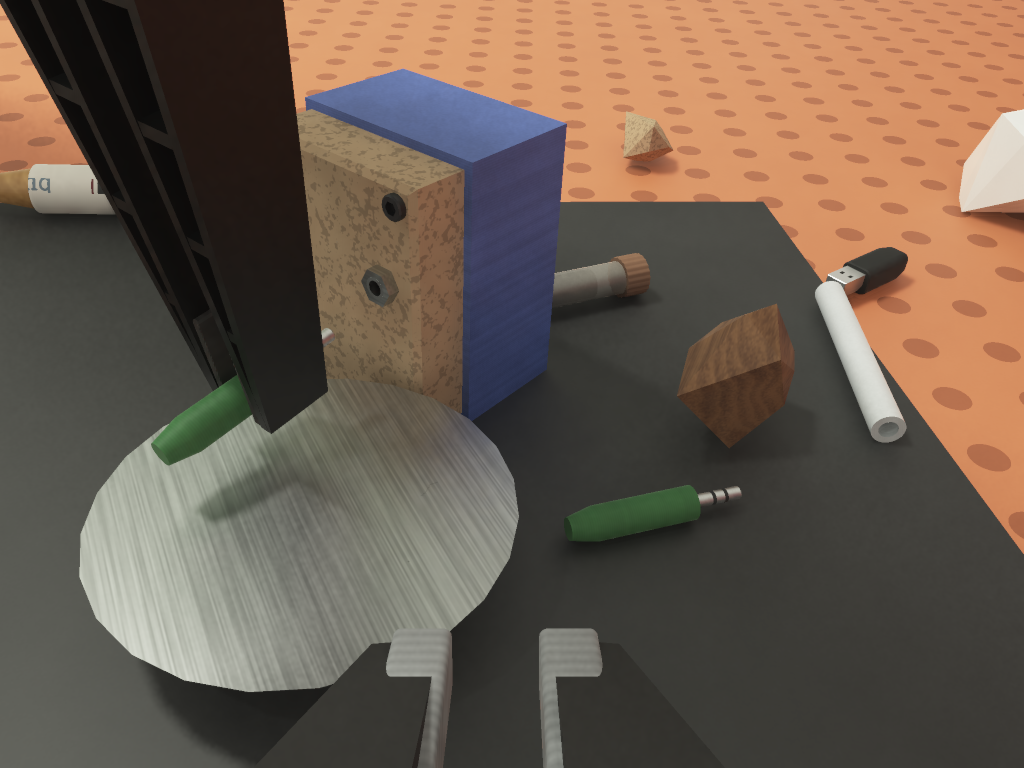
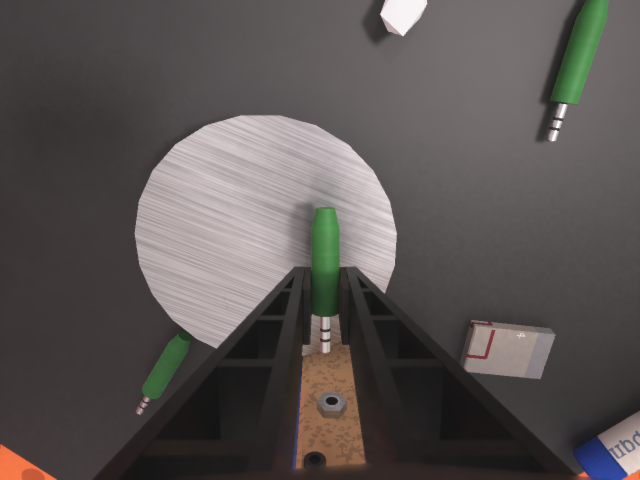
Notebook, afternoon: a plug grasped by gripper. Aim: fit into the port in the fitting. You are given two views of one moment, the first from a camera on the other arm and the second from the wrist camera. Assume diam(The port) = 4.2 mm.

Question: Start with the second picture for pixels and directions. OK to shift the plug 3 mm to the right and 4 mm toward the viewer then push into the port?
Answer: Not yet. Swing the plug's back end 9° toward the viewer, pivoting on its tip. Then make that move, and push it straight in.
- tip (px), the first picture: (331, 332)
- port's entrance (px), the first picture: (374, 288)
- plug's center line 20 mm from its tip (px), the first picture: (266, 379)
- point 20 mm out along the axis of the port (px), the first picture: (311, 319)
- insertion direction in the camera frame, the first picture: [0.64, -0.44, 0.63]
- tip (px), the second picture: (325, 351)
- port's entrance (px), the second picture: (331, 401)
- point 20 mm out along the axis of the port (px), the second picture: (333, 350)
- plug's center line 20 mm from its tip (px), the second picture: (325, 294)
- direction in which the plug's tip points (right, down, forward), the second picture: [0.00, 0.98, 0.19]
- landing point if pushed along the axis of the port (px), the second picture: (324, 392)
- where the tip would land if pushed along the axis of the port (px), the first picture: (382, 306)
